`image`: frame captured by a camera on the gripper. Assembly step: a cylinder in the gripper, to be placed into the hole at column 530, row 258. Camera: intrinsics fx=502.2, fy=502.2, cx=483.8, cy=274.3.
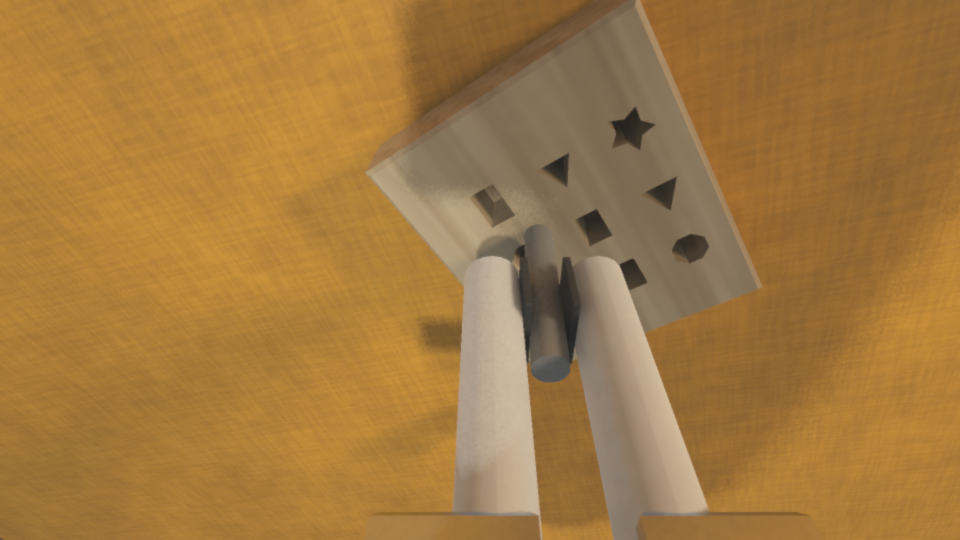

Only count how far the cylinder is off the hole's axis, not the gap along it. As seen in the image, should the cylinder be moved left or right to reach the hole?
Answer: Left
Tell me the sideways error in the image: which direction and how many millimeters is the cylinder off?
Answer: Right, 2.5 mm
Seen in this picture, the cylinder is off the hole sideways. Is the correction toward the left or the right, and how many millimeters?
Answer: Toward the left, 2.5 mm
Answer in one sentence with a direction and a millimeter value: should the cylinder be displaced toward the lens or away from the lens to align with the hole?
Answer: It should be displaced 8.0 mm away from the lens.
